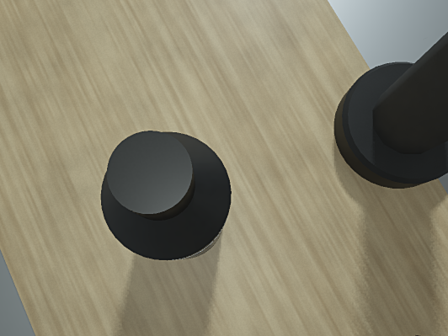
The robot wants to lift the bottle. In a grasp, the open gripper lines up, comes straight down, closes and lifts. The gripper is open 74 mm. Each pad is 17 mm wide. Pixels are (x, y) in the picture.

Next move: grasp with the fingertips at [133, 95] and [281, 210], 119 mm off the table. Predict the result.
A finger catches its edge, and pushes it aside.
